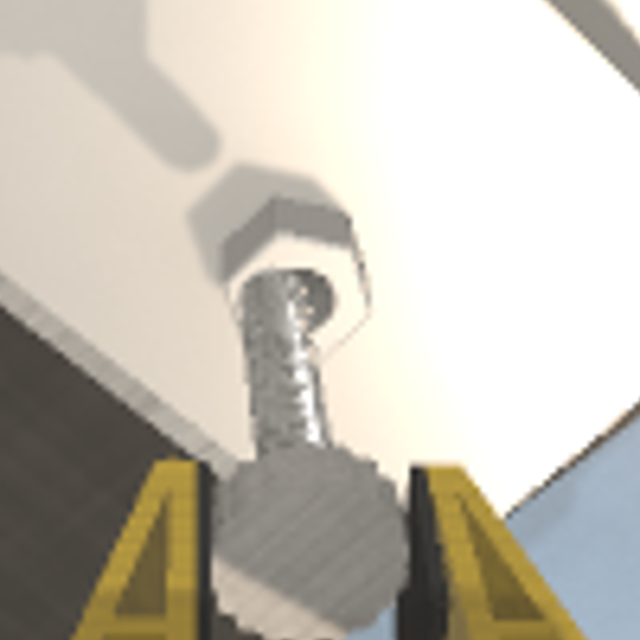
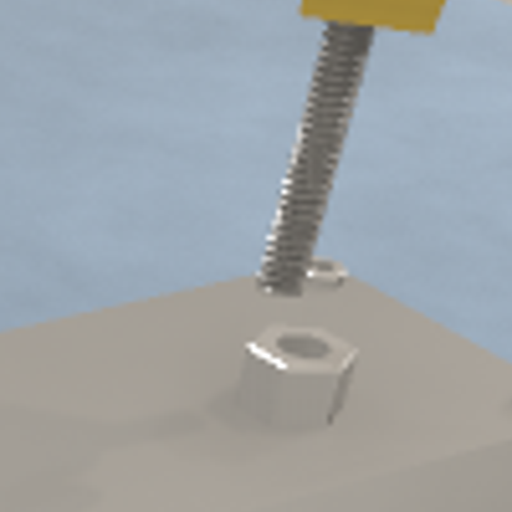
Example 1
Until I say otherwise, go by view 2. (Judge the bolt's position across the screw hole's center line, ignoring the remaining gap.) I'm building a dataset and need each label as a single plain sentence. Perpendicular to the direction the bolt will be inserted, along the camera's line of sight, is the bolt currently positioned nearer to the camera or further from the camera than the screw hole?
It is positioned nearer to the camera.
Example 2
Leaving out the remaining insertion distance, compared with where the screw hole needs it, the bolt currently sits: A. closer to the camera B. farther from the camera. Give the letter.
A
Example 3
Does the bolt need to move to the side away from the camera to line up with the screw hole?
Yes
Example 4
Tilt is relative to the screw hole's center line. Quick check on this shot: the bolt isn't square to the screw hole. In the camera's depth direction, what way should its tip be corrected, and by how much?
Away from the camera, 1.8°
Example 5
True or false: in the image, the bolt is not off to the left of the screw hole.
False
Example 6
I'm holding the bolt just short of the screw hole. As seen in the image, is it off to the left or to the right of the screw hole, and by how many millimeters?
To the left, 5 mm
